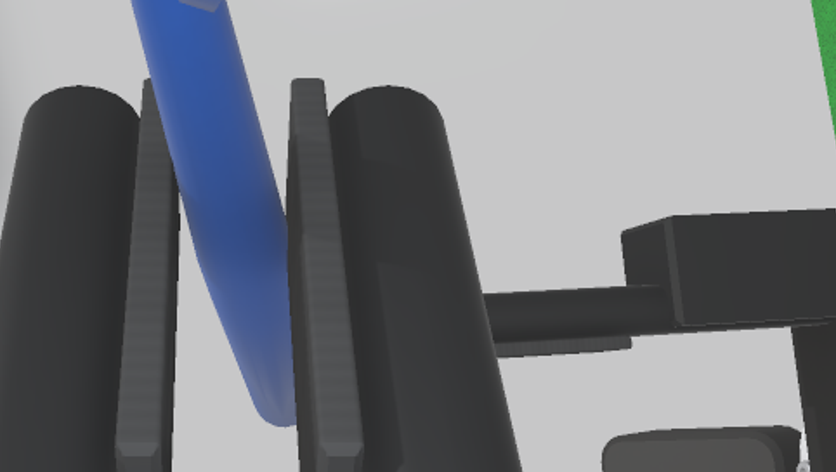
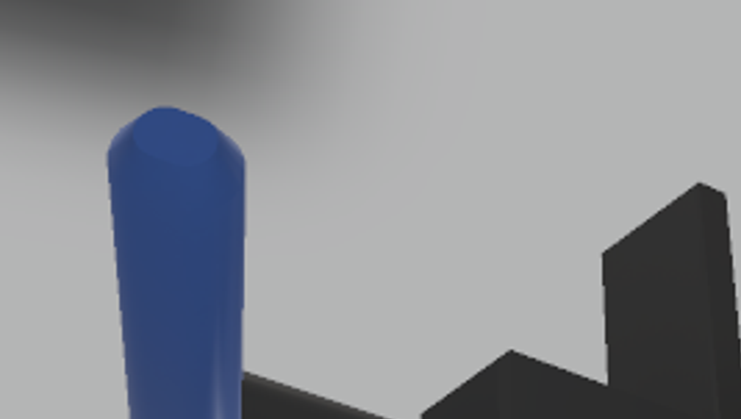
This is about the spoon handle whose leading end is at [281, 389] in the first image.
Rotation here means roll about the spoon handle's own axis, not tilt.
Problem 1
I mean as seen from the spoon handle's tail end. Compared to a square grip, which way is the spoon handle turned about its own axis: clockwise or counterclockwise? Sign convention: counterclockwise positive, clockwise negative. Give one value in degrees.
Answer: 19
